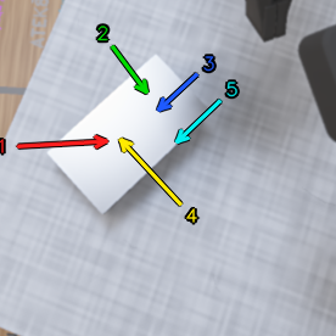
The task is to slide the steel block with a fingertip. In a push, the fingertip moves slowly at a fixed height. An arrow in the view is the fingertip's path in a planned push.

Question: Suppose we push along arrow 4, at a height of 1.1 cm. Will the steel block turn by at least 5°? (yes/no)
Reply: yes
